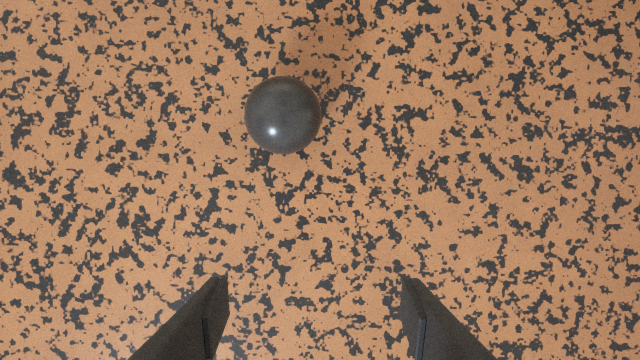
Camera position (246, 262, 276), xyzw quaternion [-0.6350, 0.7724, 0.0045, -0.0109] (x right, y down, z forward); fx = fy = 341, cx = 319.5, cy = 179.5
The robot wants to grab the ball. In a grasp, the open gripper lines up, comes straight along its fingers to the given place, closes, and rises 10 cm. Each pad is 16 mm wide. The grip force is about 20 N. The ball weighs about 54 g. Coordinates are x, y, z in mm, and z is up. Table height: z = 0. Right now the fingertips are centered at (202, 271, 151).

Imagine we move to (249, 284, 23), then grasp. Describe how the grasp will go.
The fingers miss it, and close on air.

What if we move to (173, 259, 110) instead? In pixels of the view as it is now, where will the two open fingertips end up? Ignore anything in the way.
(287, 318) and (415, 318)

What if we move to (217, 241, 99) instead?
(304, 219) and (425, 220)

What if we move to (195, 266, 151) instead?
(245, 312) and (416, 313)

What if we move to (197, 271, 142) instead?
(238, 300) and (397, 301)
